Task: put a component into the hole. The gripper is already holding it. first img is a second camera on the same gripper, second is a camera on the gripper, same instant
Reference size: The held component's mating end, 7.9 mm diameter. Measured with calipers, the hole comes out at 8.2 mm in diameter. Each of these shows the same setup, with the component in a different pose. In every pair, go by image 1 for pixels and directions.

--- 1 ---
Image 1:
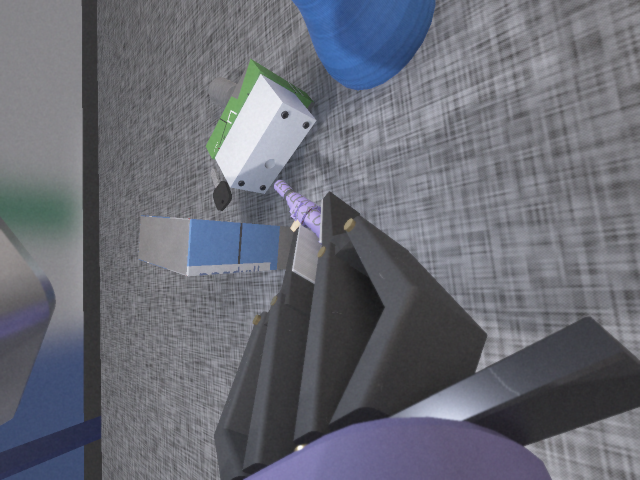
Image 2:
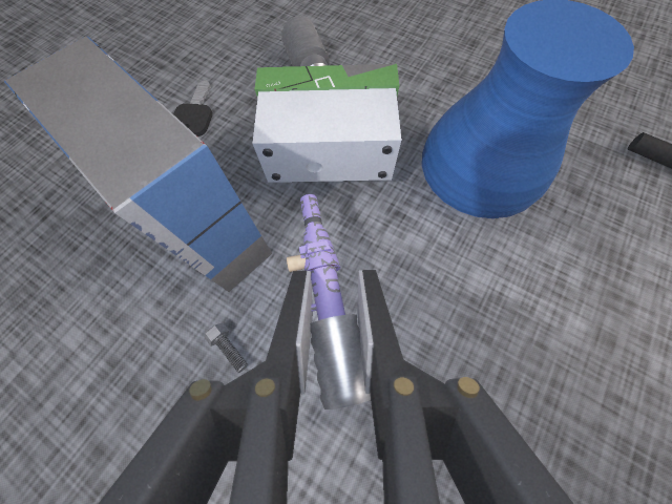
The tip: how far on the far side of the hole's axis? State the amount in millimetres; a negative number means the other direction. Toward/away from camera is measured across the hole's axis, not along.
+0.3

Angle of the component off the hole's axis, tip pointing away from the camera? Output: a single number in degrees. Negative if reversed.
+5

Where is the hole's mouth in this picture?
(270, 163)

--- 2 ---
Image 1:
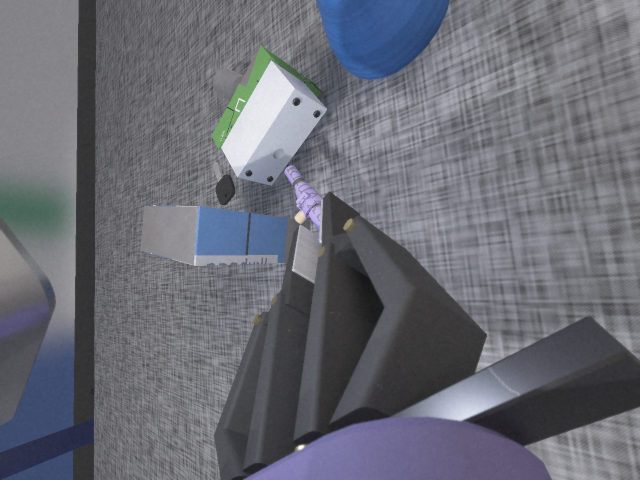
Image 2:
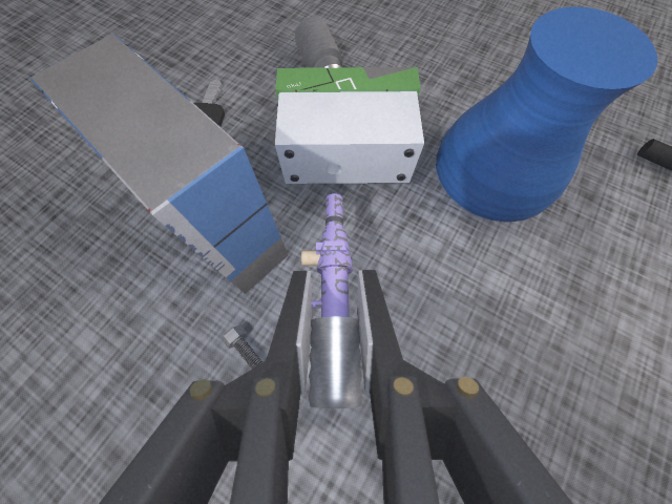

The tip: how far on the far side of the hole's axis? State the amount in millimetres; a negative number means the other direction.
0.0

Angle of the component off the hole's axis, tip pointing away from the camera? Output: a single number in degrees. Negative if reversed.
0

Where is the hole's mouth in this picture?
(278, 153)

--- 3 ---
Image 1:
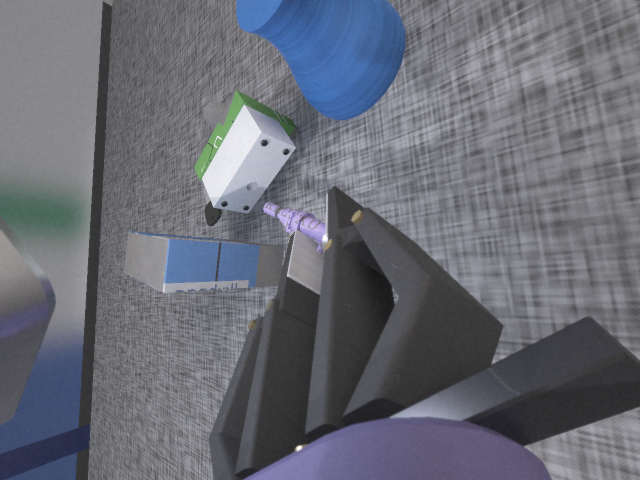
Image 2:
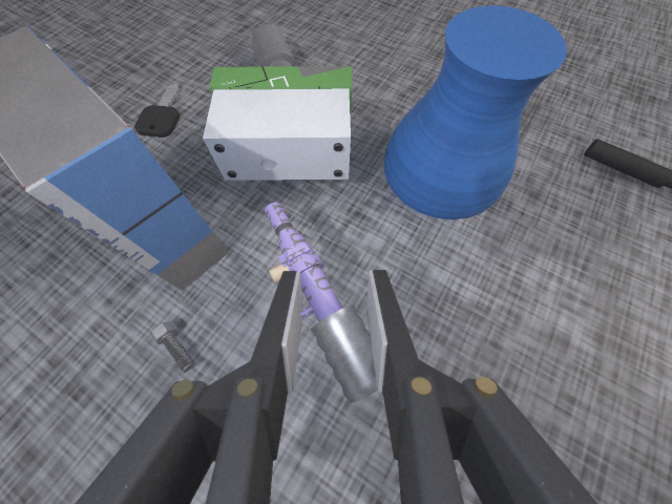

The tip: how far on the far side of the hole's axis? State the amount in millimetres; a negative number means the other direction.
-2.4

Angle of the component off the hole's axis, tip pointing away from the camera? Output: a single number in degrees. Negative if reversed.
+15

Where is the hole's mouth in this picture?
(252, 186)
